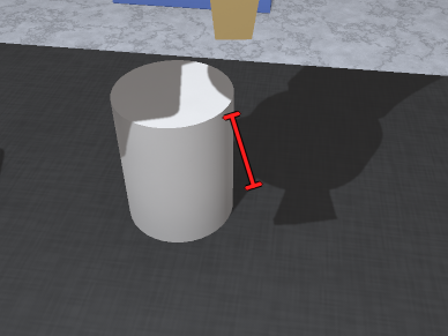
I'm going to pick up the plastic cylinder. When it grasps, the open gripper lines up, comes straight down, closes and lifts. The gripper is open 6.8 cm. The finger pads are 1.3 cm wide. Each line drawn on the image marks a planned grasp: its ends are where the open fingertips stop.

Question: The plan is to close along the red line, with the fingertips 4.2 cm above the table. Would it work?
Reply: No.
